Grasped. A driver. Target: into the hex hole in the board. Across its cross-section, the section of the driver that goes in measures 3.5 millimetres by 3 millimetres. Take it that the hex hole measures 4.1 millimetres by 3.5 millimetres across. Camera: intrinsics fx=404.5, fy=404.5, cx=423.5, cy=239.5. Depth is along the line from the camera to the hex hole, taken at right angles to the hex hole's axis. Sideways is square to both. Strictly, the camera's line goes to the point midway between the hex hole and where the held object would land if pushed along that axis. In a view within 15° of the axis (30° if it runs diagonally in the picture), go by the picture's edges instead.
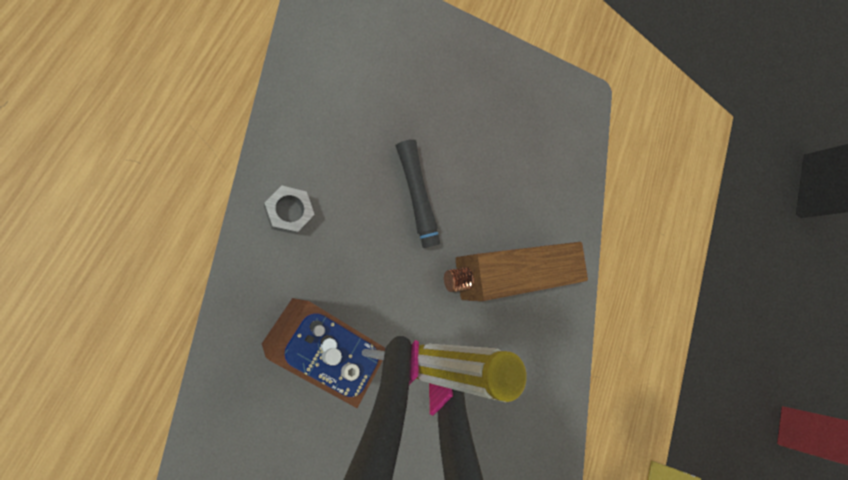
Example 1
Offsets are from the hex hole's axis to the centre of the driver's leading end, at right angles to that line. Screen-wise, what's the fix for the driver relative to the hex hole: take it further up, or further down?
Take it further down on the screen.

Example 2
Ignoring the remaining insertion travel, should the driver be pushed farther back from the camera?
No.
